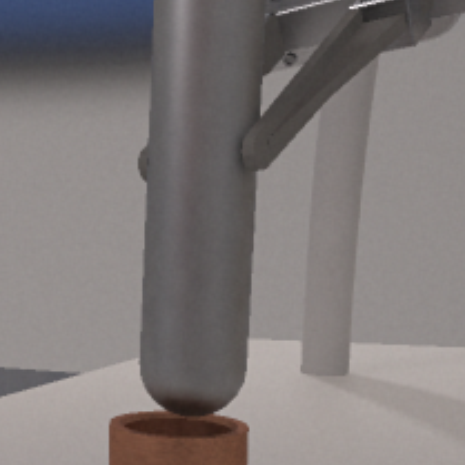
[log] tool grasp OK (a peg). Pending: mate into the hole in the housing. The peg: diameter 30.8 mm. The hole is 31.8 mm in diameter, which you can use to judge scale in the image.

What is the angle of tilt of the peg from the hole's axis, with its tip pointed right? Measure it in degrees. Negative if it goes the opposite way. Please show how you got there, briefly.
Tip at (189, 415)
50 mm back along its center line: (197, 248)
If it were straight, that would be at (193, 247)
The difference has a component of 4.0 px right
At about 3.55 px/mm, that's 4.0 / 3.55 = 1.1 mm
Its top leans asin(1.1 / 50) = 1° that way, so its tip points left
=> -1

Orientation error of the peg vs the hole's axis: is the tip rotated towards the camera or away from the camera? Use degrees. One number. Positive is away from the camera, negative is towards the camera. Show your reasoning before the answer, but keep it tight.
If it were straight, the peg would be seen about 79° from end-on
It's seen about 82° from end-on
Its top leans 82 - 79 = 3° away from the camera, so its tip points towards the camera
=> -3

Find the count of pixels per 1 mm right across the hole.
3.4

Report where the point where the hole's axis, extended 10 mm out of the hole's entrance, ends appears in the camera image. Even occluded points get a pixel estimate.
(178, 390)

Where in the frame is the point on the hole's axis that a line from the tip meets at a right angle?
(177, 415)

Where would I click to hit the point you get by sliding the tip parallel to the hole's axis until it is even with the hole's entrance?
(189, 424)
